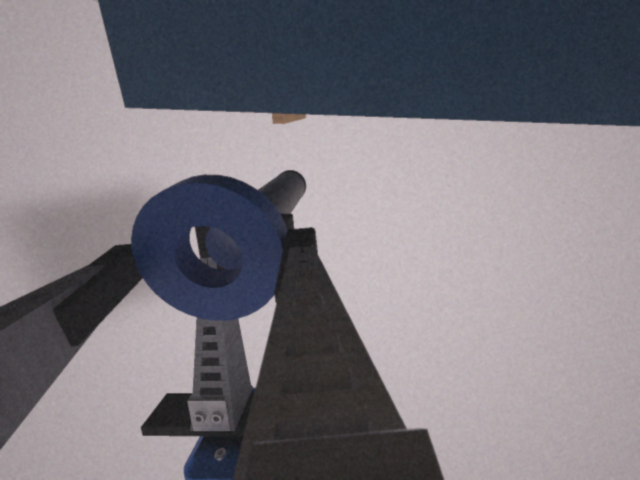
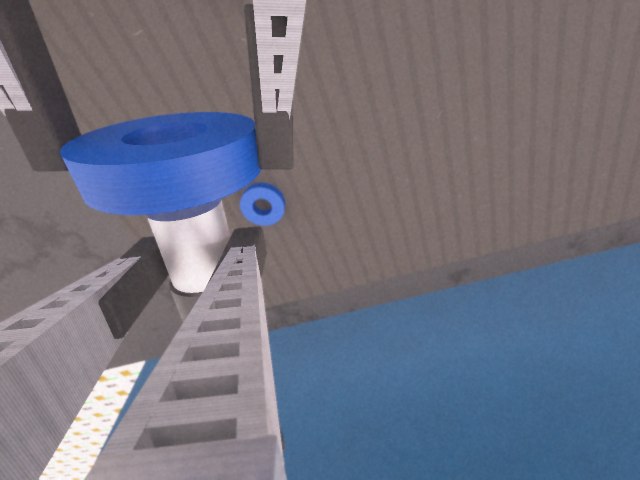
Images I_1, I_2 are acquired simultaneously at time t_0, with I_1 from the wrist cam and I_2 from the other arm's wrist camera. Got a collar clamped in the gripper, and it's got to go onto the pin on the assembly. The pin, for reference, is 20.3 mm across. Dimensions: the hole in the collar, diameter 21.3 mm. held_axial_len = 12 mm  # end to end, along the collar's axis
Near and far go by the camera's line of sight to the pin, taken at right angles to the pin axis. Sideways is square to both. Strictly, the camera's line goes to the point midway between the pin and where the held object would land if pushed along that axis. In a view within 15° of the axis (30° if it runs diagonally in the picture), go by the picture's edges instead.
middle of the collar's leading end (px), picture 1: (221, 242)
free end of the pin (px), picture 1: (232, 245)
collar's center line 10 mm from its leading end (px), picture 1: (210, 255)
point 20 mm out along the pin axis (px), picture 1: (210, 268)
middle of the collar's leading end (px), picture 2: (179, 174)
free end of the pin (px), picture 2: (184, 205)
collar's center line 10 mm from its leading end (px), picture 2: (168, 139)
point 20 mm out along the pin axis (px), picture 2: (162, 133)
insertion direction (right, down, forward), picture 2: [0.07, 0.87, 0.49]
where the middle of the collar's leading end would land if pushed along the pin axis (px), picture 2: (186, 200)
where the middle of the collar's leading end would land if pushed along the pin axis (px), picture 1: (229, 235)

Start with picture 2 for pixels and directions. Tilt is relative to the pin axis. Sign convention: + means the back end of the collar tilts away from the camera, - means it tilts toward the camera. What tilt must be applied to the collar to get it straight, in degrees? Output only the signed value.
+5

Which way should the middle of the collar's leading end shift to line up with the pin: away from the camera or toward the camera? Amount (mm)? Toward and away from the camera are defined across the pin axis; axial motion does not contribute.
toward, 4 mm

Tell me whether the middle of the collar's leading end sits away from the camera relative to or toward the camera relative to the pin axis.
away

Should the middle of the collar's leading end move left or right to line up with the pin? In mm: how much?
left, 1 mm

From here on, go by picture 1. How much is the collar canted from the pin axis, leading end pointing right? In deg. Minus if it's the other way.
-2

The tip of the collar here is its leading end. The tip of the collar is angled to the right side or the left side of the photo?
It is angled to the left side.
